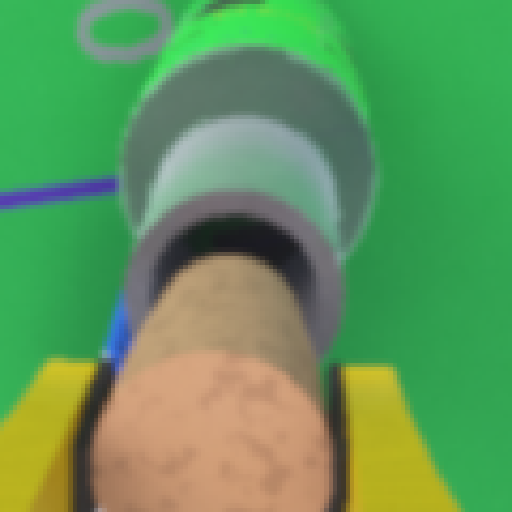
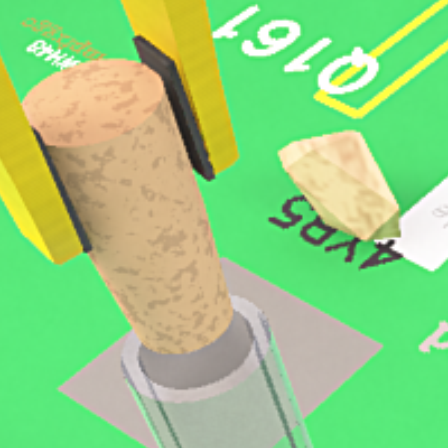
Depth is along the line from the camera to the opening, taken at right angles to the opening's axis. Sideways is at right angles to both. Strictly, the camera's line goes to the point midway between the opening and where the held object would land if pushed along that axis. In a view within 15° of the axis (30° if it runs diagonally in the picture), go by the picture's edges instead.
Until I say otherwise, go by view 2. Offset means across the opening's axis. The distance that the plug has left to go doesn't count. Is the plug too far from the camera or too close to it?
Too close to the camera, by 1.0 mm.

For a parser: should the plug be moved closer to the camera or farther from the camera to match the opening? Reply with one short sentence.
It should be moved farther from the camera.

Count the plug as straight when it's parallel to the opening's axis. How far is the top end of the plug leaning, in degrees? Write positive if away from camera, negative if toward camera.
+2°

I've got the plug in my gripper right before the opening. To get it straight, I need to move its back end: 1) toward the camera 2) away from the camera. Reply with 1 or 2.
1
